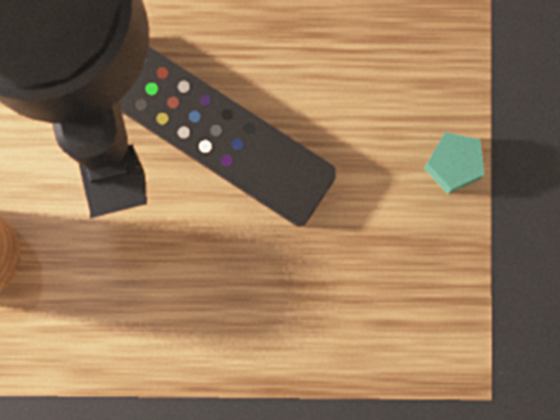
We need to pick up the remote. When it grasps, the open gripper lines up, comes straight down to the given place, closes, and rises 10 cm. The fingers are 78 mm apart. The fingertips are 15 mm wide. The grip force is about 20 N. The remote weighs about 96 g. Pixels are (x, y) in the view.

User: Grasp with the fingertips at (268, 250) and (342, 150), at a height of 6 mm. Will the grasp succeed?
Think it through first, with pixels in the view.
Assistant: Way in: clear.
The fingers overlap it by 11 mm from their tips.
Width at the pads: 42 mm
Once gripped, the pads press on it head-on.
Weight: about 96 g
Center of mass: (212, 129), 74 mm horizontally from the middle of where it's gripped
The pads can hold that.
Answer: Yes
